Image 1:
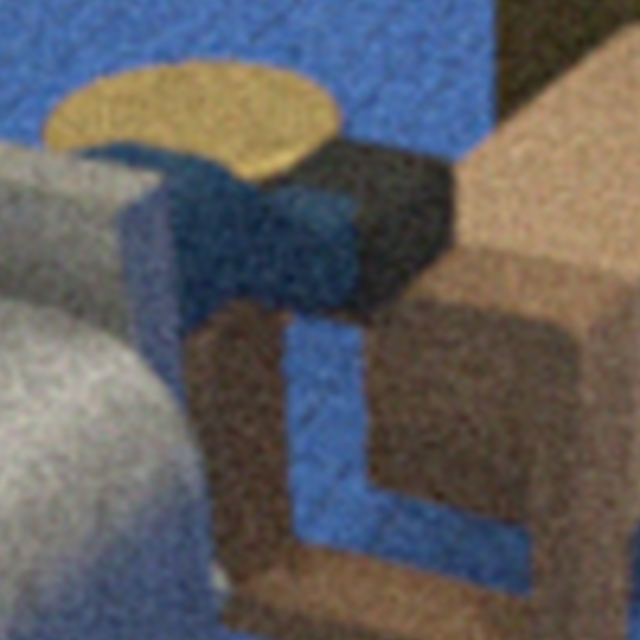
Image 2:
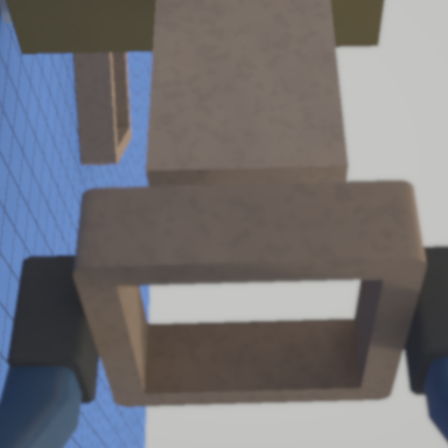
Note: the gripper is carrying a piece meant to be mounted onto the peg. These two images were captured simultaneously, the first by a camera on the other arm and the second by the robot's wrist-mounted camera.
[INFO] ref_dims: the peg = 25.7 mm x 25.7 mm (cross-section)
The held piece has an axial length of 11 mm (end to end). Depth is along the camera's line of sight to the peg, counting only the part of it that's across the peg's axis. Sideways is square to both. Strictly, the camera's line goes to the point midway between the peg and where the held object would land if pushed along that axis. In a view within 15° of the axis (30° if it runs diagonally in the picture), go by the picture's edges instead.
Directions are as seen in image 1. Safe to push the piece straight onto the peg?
Yes. It's lined up and straight, so slide it straight on.
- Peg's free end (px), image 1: (485, 397)
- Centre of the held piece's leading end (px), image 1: (432, 431)
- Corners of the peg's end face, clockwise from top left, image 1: (357, 241), (617, 296), (613, 551), (366, 488)
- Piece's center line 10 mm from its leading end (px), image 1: (378, 482)
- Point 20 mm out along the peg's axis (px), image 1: (378, 498)
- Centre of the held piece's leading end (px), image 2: (249, 268)
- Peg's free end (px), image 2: (248, 224)
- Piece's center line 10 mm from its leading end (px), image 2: (251, 337)
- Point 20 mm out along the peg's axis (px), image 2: (251, 358)
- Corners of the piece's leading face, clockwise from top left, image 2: (79, 186), (416, 177), (381, 331), (120, 338)
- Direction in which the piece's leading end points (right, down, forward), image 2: [-0.02, -0.80, 0.60]
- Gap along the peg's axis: 7.7 mm
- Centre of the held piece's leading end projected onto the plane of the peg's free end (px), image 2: (248, 219)
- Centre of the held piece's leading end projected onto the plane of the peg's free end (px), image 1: (472, 393)
